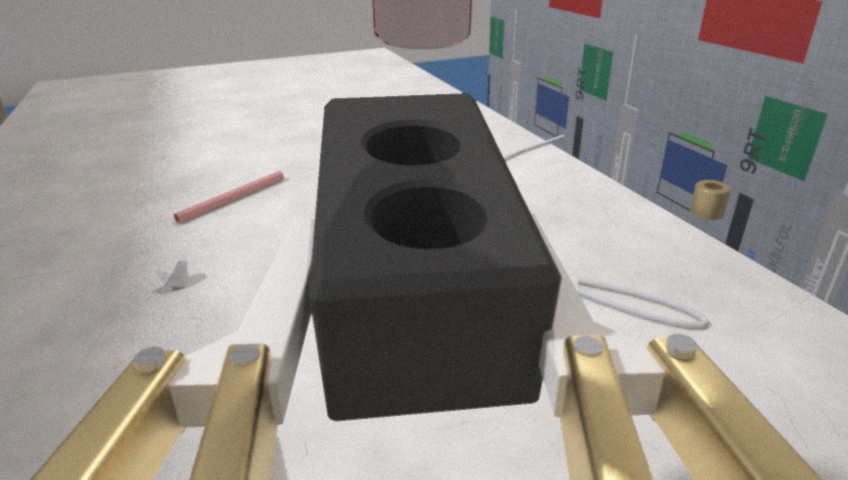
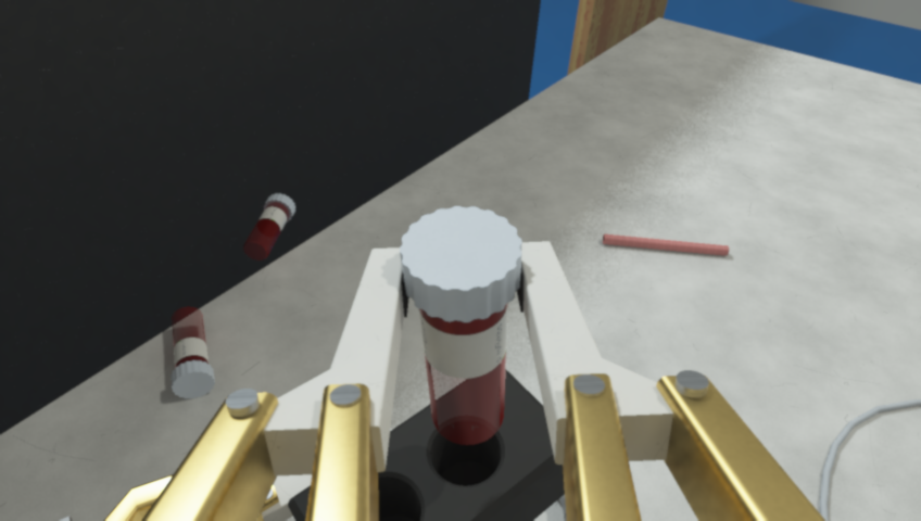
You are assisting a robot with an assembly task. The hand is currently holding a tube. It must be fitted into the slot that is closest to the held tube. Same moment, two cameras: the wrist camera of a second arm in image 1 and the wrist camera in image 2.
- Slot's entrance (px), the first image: [413, 140]
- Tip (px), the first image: [422, 36]
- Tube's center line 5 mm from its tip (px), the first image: [422, 10]
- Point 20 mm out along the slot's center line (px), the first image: [412, 53]
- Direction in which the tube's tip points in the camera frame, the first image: [-0.01, 0.81, 0.58]
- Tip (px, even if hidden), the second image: [467, 413]
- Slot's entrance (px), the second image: [465, 450]
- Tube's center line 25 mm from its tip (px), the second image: [465, 360]
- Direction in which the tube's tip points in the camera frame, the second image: [0.03, 0.71, 0.70]
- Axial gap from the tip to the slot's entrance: 23.5 mm
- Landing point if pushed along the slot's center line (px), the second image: [469, 455]
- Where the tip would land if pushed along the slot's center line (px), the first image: [422, 140]
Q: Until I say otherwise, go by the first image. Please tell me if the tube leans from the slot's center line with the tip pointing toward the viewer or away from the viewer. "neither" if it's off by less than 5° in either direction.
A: neither
